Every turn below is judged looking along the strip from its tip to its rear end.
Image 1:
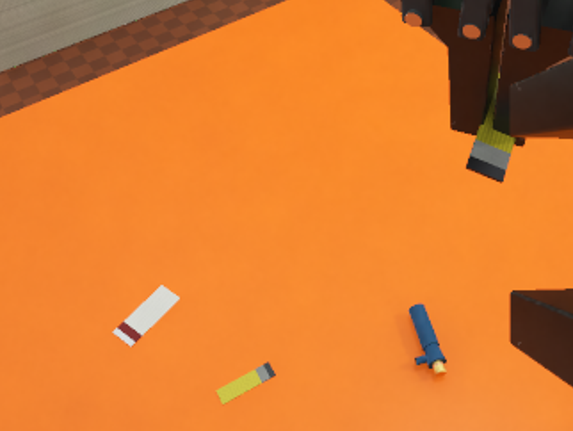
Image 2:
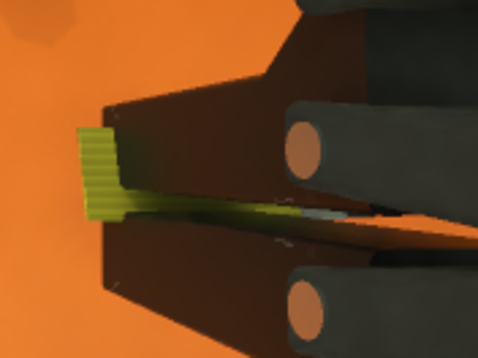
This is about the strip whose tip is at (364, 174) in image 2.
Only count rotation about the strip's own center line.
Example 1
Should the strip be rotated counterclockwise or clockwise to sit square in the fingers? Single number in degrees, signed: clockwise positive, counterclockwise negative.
-14
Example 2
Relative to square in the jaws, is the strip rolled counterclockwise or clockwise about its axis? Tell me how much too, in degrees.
Clockwise, 14 deg
